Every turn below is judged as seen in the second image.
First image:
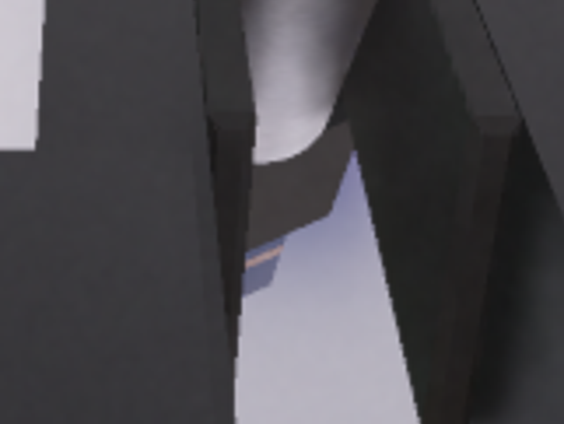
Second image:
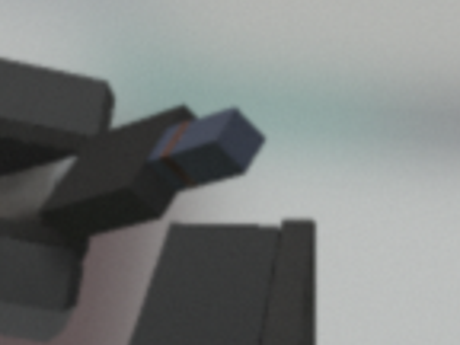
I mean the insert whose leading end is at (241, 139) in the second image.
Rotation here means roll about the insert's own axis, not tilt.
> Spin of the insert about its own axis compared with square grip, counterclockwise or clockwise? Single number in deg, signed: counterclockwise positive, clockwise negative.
-24
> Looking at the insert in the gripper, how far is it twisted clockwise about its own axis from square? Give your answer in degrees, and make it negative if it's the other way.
24
